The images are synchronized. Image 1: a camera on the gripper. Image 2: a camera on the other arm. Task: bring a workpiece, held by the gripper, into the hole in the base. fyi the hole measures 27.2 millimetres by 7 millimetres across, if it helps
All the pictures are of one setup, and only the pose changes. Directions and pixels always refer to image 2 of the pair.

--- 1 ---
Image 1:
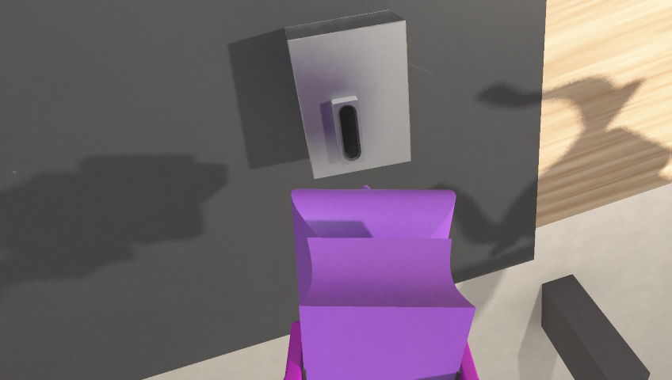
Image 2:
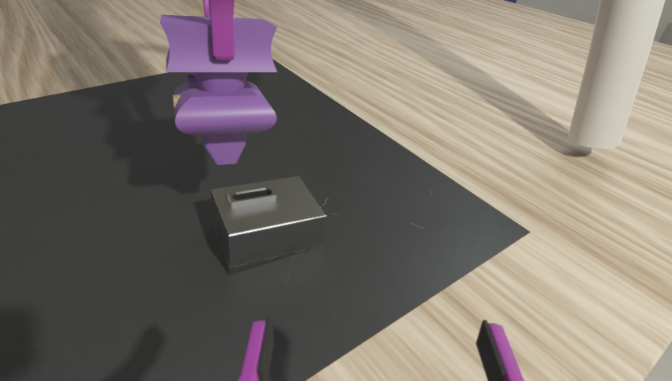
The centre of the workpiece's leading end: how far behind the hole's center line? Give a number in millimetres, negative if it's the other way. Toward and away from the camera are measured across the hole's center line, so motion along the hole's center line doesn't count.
-4.8
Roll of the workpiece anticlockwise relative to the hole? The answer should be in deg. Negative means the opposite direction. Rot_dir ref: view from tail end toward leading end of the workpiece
-7
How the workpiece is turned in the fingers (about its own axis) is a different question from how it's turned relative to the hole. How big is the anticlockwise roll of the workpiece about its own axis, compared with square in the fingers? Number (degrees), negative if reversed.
0
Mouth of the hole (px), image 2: [252, 193]
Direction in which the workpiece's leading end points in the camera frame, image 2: [-0.07, 0.88, 0.47]

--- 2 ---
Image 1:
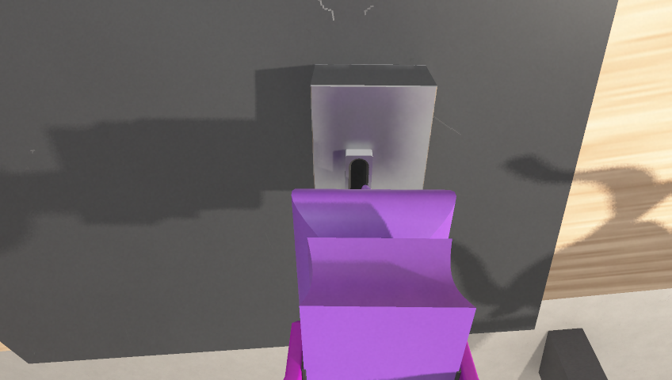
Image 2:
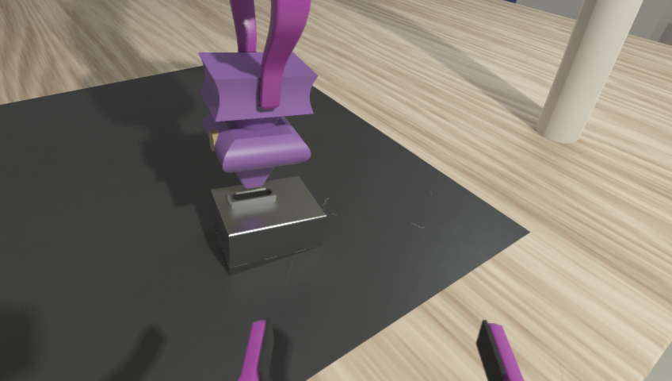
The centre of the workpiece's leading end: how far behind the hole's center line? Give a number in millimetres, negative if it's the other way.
-2.6
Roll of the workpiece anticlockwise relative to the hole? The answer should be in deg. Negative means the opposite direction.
0
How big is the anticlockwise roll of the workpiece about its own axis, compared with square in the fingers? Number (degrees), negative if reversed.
0
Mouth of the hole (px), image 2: [252, 193]
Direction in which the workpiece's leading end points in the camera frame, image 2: [-0.15, 0.80, 0.58]
